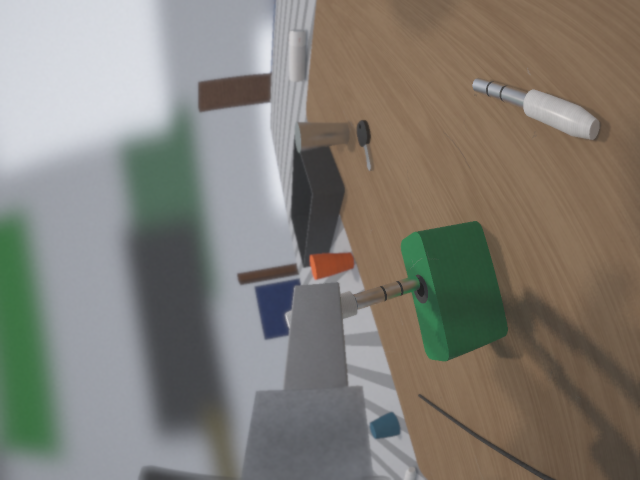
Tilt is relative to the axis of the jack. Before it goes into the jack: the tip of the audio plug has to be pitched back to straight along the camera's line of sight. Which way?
Toward the lens
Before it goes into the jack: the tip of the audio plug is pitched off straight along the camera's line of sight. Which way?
Away from the lens
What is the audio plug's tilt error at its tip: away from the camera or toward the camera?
The tip is off by 2° away from the camera.
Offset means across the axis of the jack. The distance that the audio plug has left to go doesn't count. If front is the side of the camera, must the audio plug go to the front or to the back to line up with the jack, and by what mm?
To the back, 2.2 mm.
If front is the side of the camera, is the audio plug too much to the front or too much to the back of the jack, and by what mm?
Too much to the front, 2.2 mm.
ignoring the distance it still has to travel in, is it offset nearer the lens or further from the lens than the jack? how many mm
nearer the lens, 2.2 mm
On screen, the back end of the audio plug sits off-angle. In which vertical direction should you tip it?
Up
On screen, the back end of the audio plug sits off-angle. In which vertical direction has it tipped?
Down
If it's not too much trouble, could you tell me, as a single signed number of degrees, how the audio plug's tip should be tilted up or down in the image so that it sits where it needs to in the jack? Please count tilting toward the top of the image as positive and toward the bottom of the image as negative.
-4°
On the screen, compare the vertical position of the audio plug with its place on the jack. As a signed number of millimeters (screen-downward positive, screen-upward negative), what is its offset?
-3.2 mm
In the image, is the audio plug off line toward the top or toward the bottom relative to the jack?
Toward the top
